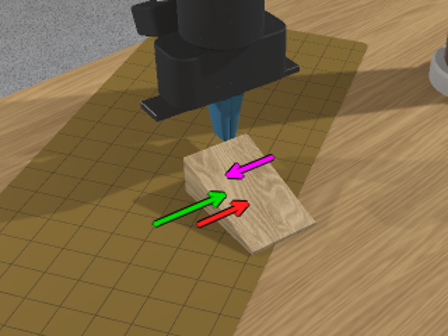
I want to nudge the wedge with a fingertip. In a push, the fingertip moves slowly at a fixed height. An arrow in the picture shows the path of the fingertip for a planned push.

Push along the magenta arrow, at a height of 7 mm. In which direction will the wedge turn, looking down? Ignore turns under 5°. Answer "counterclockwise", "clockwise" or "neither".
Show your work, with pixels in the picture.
The push goes from (271, 157) to (228, 175).
In the picture, it goes mostly left.
The center of mass is at (239, 188).
The push's line passes above the center of mass.
Pushing left, above the center of mass, turns it counterclockwise.
Answer: counterclockwise
